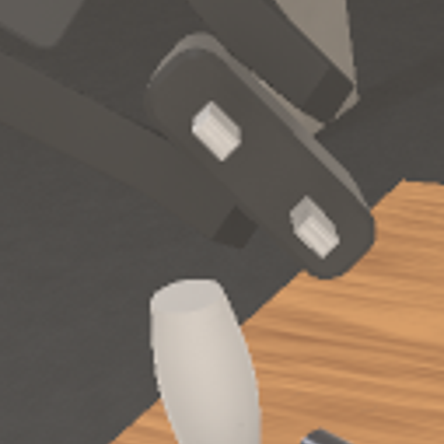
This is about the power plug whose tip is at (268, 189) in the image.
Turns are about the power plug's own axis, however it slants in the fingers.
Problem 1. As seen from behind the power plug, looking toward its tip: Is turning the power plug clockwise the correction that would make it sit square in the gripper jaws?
yes

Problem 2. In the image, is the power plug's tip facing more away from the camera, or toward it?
toward

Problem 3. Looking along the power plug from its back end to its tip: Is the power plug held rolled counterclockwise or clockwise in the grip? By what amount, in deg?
10 degrees counterclockwise

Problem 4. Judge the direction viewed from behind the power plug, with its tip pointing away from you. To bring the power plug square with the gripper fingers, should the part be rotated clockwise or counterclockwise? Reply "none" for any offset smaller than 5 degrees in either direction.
clockwise

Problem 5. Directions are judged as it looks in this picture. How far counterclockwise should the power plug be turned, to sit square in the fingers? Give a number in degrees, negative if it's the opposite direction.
10
